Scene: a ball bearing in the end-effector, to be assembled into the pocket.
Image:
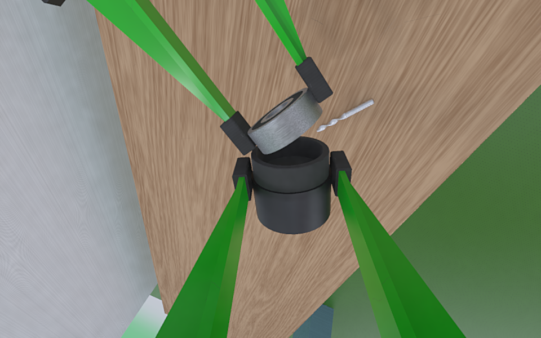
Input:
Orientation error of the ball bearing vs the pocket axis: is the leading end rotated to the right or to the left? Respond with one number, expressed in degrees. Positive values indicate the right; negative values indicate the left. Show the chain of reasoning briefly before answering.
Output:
Leading end at (291, 130)
10 mm back along its center line: (280, 115)
If it were straight, that would be at (290, 112)
The difference has a component of 10.0 px to the left
At about 1.92 px/mm, that's 10.0 / 1.92 = 5.2 mm
Its tail end leans asin(5.2 / 10) = 31° that way, so its leading end points to the right
Answer: 31
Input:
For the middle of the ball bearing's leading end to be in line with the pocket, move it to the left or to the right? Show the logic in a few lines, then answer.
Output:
Leading end at (291, 130), pocket at (289, 150)
Gap along the axis ≈ 14.1 mm
Pushed straight in, it lands at (292, 154)
Its miss has a component of 3.0 px to the right
Scale that way ≈ 1.74 px/mm
Offset = 3.0 / 1.74 = 1.7 mm
Answer: left
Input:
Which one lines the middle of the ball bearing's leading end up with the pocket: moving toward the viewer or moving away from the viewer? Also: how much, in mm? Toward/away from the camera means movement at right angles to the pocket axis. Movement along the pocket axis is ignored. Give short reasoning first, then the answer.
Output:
Leading end at (291, 130), pocket at (289, 150)
Gap along the axis ≈ 14.1 mm
Pushed straight in, it lands at (292, 154)
Its miss has a component of 4.6 px toward the viewer
Scale that way ≈ 0.73 px/mm
Offset = 4.6 / 0.73 = 6.3 mm
Answer: away, 6.3 mm
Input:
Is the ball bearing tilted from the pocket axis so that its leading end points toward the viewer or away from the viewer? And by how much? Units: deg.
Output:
toward, 5°
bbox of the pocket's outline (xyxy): [256, 137, 323, 165]
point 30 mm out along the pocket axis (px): (286, 98)
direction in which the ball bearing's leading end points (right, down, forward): [0.59, 0.75, 0.29]
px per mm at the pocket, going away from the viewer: 0.7
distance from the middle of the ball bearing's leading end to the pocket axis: 6.6 mm
